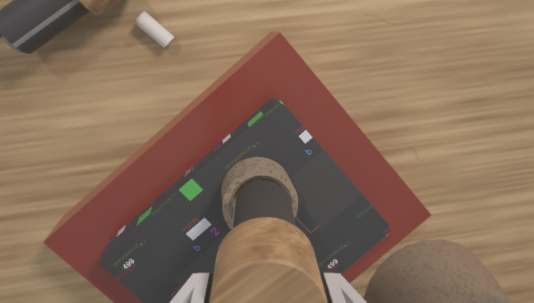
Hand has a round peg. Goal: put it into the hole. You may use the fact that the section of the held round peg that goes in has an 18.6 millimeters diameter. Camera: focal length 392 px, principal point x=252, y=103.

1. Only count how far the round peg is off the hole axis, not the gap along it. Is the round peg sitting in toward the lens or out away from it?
in
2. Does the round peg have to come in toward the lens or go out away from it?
out
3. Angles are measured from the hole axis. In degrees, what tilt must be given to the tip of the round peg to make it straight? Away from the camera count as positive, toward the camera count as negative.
-2°
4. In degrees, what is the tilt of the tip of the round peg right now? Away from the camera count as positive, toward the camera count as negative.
+2°
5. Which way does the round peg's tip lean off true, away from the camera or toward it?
Away
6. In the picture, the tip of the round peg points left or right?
right
